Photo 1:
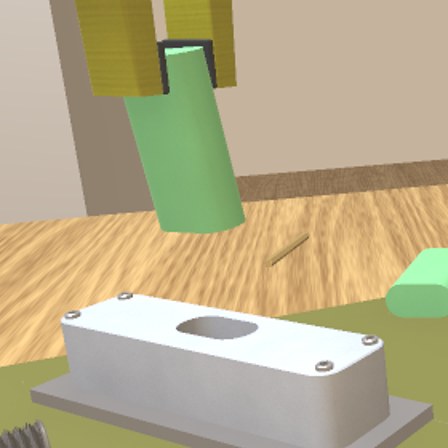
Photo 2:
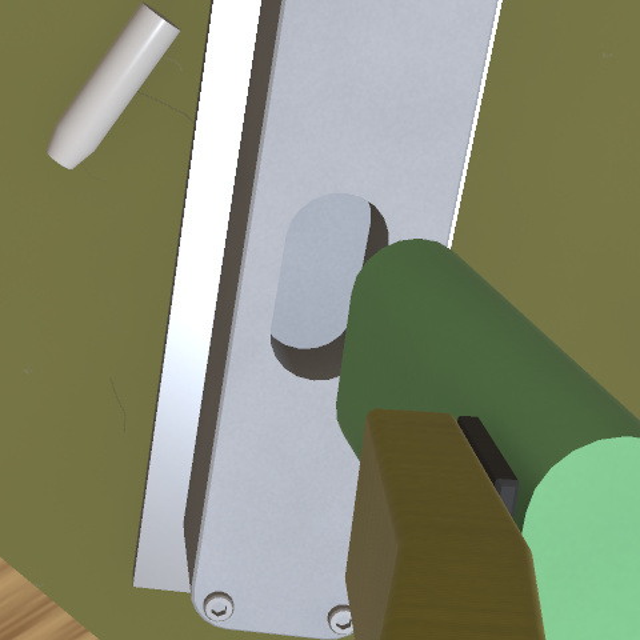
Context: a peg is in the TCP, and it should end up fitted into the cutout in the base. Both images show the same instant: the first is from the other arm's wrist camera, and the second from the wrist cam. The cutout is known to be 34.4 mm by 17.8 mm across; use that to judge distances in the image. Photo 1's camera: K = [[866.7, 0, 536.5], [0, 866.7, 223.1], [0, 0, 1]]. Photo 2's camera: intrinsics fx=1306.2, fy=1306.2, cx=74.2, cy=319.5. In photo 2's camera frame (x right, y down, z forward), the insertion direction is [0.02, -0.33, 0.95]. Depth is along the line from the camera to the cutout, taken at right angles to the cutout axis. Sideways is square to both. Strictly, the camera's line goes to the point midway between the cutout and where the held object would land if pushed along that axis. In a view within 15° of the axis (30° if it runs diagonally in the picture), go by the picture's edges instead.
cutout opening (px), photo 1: [217, 327]
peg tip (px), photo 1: [203, 224]
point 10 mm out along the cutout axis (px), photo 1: [213, 302]
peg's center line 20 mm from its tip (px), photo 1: [188, 170]
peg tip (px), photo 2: [401, 350]
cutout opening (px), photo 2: [328, 289]
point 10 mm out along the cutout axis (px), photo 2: [338, 307]
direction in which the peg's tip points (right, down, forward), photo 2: [-0.08, -0.37, 0.93]
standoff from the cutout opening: 41.0 mm
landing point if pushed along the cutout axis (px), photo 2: [351, 268]
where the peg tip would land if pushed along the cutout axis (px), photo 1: [218, 331]
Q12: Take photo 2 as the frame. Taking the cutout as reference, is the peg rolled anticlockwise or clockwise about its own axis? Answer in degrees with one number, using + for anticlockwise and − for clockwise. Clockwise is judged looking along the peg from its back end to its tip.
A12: 3
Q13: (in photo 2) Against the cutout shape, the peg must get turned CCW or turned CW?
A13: CW
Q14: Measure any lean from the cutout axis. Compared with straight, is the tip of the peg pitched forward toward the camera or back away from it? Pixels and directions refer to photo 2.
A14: The tip is pitched forward toward the camera.
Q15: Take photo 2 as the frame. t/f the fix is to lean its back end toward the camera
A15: true
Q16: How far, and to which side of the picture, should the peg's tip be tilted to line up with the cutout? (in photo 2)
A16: 4° to the right
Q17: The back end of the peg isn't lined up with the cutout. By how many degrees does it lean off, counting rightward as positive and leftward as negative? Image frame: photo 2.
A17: +4°
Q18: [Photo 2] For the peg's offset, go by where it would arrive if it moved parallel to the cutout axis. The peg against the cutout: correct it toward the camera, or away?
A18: away
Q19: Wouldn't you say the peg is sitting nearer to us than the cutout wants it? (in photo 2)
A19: Yes
